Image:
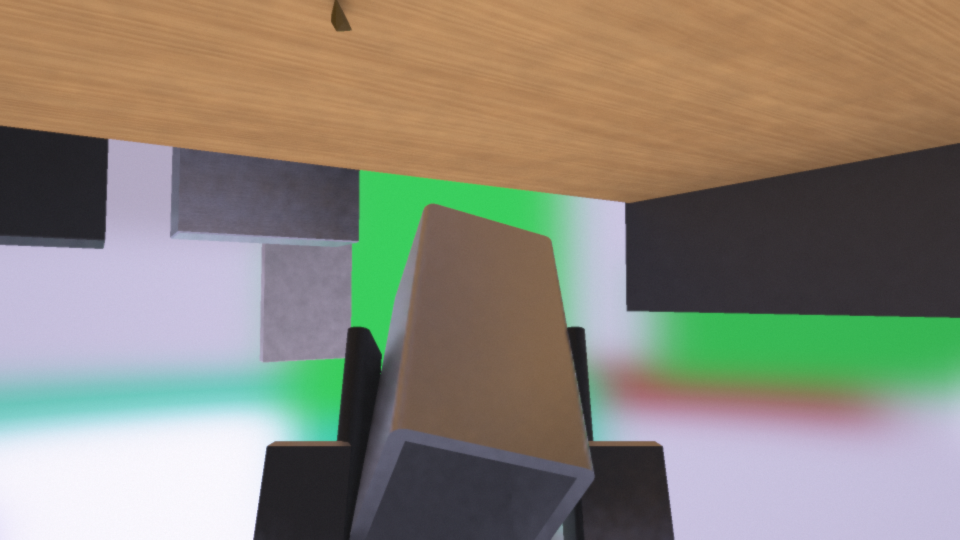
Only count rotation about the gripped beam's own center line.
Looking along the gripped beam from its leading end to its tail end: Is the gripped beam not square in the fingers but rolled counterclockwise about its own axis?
yes
